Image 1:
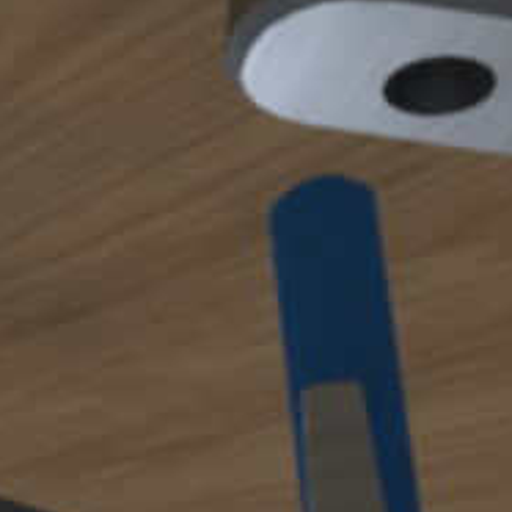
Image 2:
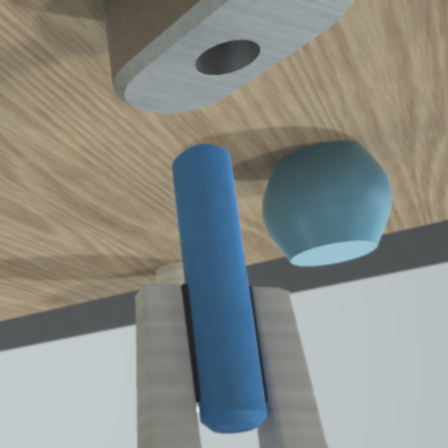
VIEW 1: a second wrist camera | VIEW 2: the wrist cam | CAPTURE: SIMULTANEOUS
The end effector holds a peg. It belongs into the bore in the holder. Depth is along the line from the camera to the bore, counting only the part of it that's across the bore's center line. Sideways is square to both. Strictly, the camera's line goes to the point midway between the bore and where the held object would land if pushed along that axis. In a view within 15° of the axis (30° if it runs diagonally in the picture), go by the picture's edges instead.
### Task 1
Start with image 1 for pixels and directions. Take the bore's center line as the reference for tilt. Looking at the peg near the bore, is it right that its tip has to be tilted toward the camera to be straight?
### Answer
Yes

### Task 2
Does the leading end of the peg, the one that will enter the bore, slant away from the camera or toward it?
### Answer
away

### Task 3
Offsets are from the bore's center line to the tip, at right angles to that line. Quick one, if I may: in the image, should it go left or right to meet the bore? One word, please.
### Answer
right

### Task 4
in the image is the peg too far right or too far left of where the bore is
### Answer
too far left

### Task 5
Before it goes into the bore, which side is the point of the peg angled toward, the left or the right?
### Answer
It's angled toward the left.

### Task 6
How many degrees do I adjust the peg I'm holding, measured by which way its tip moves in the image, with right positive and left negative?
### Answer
9.5°
